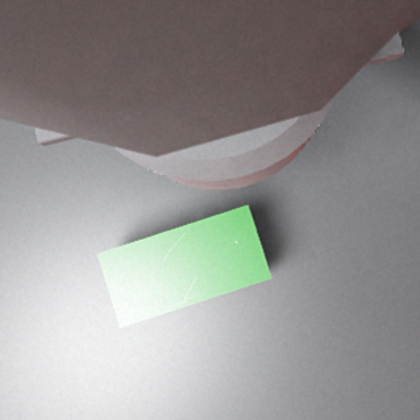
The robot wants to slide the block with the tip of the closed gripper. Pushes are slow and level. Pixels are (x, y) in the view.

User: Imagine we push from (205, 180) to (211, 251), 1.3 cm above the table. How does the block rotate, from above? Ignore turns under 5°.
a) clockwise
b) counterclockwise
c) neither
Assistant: a
